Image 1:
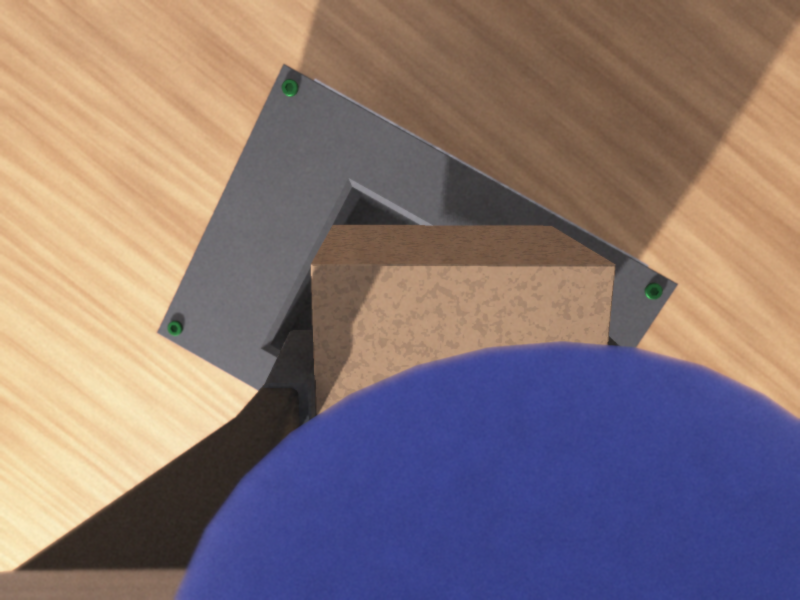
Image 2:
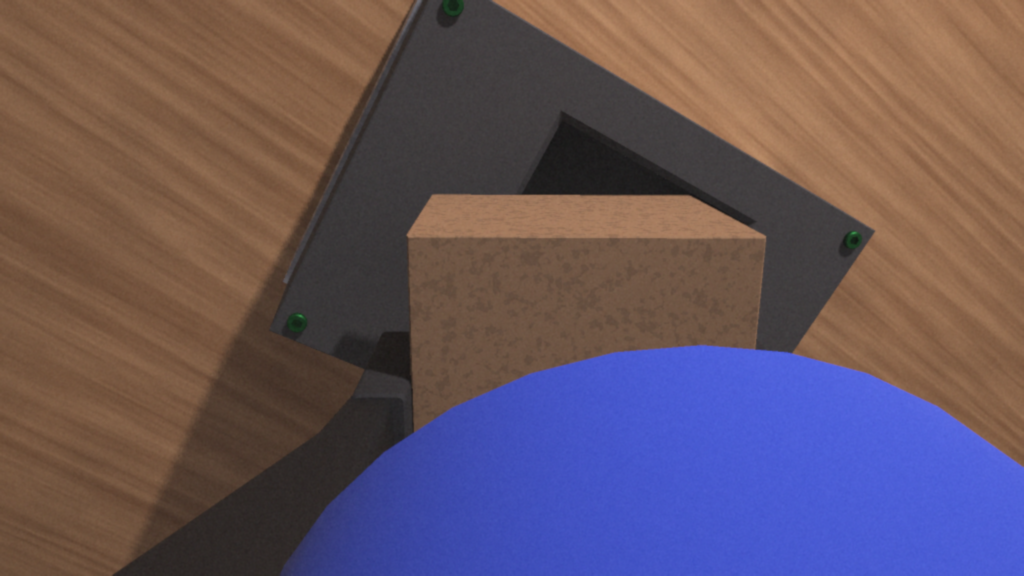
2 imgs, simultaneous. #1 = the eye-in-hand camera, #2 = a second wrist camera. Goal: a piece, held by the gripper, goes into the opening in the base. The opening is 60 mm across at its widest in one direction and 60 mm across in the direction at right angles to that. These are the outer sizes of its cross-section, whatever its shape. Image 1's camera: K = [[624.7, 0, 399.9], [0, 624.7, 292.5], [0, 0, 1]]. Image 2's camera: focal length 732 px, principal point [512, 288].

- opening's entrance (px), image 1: [388, 314]
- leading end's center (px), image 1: [439, 329]
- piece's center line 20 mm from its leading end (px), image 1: [446, 354]
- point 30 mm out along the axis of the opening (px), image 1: [374, 336]
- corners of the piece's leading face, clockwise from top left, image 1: [332, 224], [551, 225], [537, 424], [337, 424]
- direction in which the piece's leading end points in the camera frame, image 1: [-0.02, -0.26, 0.97]
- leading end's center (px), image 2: [558, 318]
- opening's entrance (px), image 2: [602, 272]
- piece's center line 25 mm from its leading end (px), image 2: [568, 354]
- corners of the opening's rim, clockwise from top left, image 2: [563, 121], [747, 224], [635, 402], [454, 321]
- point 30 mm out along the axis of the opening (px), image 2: [637, 313]
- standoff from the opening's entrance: 26.1 mm
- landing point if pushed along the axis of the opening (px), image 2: [537, 281]
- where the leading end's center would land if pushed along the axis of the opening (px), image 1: [444, 310]

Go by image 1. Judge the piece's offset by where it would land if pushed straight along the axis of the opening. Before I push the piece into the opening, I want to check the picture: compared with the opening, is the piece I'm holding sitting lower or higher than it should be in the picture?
higher

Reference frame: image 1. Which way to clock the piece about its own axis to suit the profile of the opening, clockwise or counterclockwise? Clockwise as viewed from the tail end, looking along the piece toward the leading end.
clockwise

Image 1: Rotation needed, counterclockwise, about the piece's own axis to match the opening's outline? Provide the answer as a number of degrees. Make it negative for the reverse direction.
-28

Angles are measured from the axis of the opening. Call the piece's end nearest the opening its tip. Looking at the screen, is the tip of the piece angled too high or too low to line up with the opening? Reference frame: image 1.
Too high

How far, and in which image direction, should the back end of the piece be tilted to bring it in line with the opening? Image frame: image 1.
8° to the left

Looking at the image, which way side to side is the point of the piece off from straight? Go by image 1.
Left

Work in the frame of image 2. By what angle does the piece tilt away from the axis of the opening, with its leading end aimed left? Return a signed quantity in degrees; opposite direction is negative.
-8

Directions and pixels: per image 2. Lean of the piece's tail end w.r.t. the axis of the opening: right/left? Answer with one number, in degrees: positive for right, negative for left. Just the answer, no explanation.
-8
